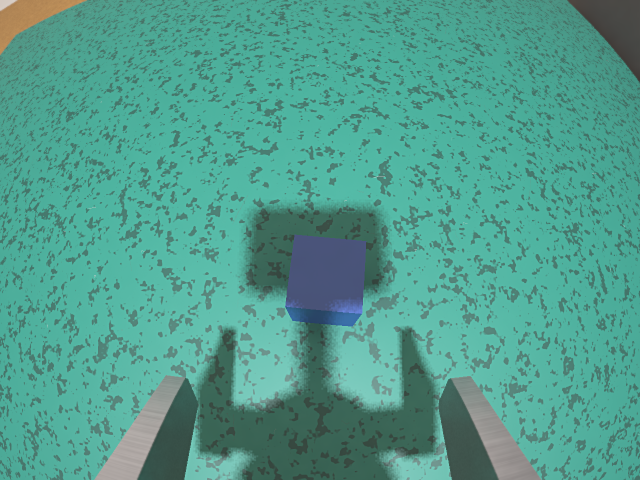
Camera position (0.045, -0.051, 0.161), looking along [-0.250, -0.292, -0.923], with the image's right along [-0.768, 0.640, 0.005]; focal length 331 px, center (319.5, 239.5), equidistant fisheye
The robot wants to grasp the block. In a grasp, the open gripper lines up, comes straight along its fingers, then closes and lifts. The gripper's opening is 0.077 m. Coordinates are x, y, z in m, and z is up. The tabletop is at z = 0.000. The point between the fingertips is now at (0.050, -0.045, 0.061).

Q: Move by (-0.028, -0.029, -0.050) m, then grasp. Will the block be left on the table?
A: No.

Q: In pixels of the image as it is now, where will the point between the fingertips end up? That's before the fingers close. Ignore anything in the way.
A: (325, 300)

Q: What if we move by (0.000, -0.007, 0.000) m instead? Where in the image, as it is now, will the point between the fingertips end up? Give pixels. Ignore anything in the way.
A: (302, 379)

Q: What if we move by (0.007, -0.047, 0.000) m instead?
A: (208, 293)

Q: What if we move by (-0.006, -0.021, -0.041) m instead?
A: (298, 342)
